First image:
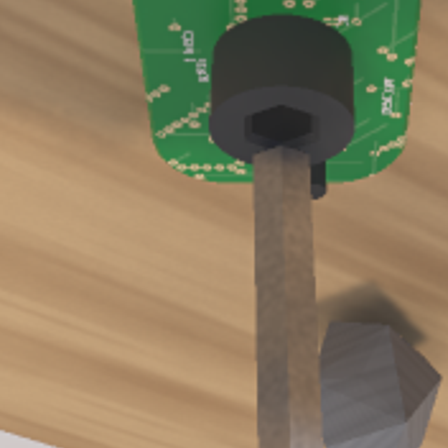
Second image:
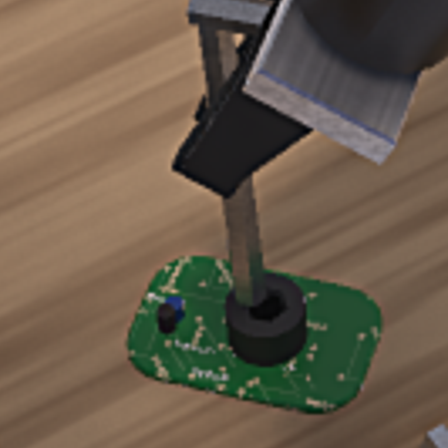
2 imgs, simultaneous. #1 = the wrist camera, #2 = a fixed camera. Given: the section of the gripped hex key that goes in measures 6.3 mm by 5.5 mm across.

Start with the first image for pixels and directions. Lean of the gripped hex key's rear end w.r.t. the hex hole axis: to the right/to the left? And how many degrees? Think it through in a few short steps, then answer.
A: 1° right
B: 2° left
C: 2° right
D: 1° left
Tip at (281, 159)
20 mm back along its center line: (287, 352)
If it were straight, that would be at (279, 351)
The difference has a component of 7.9 px to the right
At about 11.21 px/mm, that's 7.9 / 11.21 = 0.7 mm
Its rear end leans asin(0.7 / 20) = 2° that way, so its tip points to the left
Answer: C
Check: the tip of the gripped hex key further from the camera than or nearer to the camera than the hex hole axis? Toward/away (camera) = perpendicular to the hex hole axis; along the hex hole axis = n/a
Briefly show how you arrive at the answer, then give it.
The first image: tip at (281, 159), hex hole at (281, 129)
The second image: tip at (250, 294), hex hole at (265, 304)
Let g be the gap along the axis, d the offset away from the first image's camera, and s the offset to the right in the first image
s ≈ 0.0 mm
In the first image it looks 3.0 mm out along the axis: 0.83 g + 0.56 d = 3.0
In the second image it looks -2.4 mm across the axis (right is positive): -0.92 d - 0.39 s = -2.4
Solving: g = 1.9 mm, d = 2.6 mm
Answer: further
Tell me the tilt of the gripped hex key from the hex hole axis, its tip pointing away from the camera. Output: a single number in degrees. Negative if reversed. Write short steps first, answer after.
Tip at (281, 159)
20 mm back along its center line: (287, 352)
If it were straight, that would be at (279, 351)
The difference has a component of 1.3 px further from the camera
At about 4.94 px/mm, that's 1.3 / 4.94 = 0.3 mm
Its rear end leans asin(0.3 / 20) = 1° that way, so its tip points nearer to the camera
Answer: -1
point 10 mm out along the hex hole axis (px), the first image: (281, 219)
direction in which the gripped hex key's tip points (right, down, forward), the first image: [-0.04, -0.77, 0.63]
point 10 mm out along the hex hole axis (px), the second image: (262, 268)
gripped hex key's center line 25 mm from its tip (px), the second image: (238, 206)
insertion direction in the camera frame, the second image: [0.01, 0.73, 0.69]
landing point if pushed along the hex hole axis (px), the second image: (251, 301)
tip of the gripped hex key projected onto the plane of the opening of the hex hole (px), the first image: (281, 143)
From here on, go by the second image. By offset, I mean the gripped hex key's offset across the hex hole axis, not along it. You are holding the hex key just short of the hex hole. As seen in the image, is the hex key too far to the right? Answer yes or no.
No
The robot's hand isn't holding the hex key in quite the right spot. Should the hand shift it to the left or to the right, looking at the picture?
It should shift it to the right.
